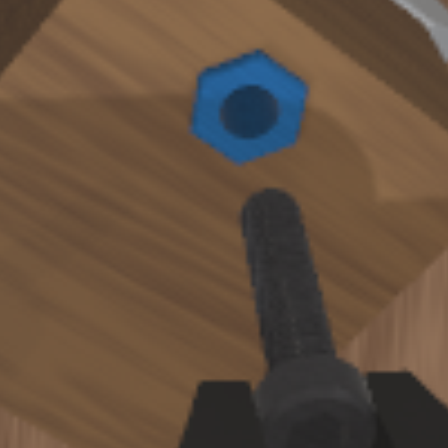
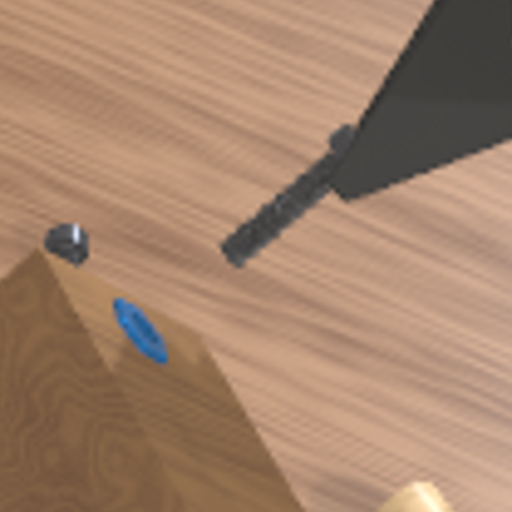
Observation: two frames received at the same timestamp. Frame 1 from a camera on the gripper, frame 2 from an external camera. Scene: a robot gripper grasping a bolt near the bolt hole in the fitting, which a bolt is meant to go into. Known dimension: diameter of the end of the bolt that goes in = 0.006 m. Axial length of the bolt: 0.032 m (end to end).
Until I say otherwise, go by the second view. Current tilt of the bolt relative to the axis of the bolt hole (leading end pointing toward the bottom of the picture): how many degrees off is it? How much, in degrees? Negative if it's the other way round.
0
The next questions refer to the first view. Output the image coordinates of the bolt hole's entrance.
[249, 112]
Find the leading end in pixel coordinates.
[269, 213]
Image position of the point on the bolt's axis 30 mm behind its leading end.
[313, 417]
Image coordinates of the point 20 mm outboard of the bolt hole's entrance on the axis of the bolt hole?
[271, 207]
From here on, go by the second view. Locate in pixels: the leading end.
[229, 256]
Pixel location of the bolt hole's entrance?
[144, 327]
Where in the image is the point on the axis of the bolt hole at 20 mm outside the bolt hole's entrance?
[225, 259]
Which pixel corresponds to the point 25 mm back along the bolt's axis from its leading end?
[332, 169]
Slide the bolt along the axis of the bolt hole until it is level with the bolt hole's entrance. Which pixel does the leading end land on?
[144, 328]
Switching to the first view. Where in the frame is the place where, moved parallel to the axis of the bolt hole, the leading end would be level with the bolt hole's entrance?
[247, 112]
